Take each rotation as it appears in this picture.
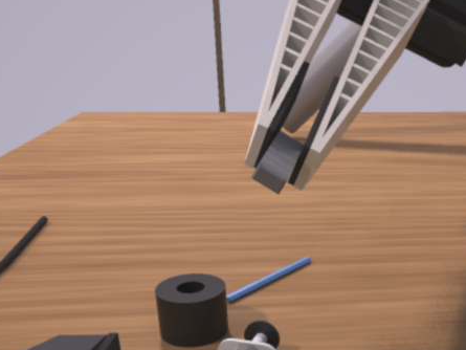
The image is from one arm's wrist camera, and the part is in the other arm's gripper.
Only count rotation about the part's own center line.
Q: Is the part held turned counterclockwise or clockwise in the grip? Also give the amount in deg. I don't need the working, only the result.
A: Clockwise, 7°
